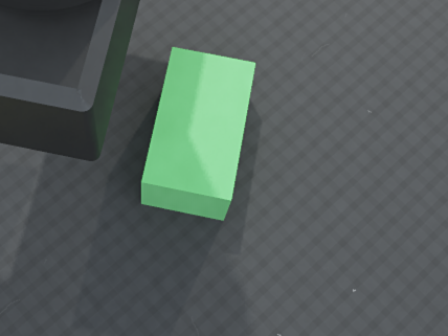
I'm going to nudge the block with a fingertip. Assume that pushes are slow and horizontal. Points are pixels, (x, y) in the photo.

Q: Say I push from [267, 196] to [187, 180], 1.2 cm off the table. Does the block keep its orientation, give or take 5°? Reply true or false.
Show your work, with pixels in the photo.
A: In the photo, it goes mostly left.
The center of mass is at [198, 133].
The push's line passes below the center of mass.
Pushing left, below the center of mass, turns it clockwise.
Answer: false
